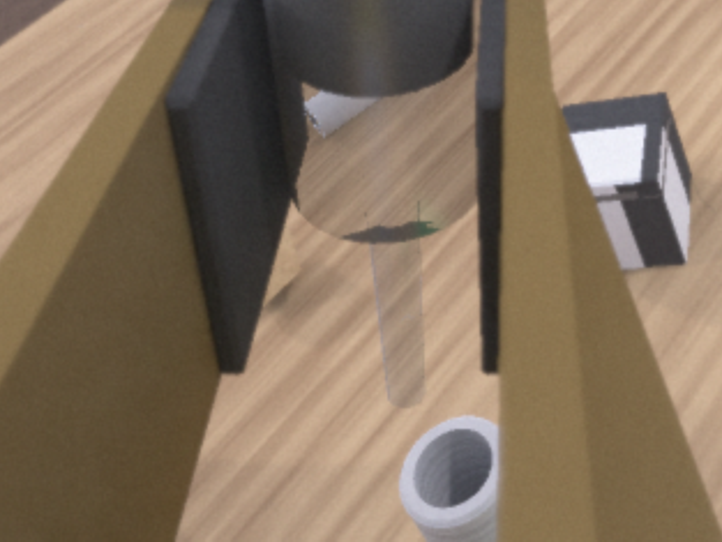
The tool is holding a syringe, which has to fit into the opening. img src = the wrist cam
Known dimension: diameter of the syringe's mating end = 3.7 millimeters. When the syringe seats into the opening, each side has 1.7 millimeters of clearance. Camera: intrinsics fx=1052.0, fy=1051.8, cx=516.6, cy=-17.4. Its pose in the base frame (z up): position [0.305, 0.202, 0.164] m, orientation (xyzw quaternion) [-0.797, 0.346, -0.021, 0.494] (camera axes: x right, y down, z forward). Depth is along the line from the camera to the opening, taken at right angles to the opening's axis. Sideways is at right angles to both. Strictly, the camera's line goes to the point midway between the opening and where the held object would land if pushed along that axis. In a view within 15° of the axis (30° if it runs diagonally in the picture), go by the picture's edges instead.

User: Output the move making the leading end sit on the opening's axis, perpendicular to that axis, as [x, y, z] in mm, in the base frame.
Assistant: [0.1, 0.2, 0.0]
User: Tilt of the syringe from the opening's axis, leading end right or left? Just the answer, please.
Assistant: left
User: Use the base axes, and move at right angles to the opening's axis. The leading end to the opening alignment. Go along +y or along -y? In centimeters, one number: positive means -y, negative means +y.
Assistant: 0.0
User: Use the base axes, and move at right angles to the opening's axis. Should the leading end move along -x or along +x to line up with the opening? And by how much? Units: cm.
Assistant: 0.0 cm
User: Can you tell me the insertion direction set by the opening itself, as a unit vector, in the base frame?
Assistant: [0.00, 0.00, -1.00]
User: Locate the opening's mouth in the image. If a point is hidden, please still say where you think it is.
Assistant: [452, 467]
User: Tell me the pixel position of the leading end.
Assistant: [406, 392]
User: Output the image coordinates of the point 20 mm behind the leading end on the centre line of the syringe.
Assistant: [391, 195]
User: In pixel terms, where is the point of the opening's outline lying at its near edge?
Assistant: [471, 497]
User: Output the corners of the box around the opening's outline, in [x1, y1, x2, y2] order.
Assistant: [413, 428, 492, 507]
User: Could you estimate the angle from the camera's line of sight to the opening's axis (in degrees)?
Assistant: 39
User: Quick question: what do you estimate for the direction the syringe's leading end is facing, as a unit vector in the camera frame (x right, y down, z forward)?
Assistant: [0.00, 0.87, 0.49]
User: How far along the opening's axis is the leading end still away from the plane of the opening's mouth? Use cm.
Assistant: 1.1 cm
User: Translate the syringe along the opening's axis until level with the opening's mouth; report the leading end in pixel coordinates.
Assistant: [453, 469]
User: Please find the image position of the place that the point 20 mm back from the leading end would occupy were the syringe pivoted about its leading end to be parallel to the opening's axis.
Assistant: [300, 216]
